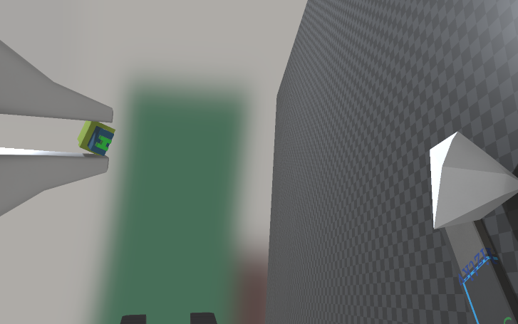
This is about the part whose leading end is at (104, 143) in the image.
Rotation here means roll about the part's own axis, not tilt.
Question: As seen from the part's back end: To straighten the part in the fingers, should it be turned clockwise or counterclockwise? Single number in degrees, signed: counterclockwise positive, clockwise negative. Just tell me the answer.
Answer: -20

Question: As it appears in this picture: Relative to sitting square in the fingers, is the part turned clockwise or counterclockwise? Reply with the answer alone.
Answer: clockwise

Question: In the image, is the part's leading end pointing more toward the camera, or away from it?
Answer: toward

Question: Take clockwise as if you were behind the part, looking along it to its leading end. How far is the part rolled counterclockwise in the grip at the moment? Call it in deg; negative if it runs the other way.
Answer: +20

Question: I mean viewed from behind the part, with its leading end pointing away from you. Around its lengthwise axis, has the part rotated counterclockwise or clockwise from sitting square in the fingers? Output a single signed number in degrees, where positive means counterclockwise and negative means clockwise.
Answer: +20
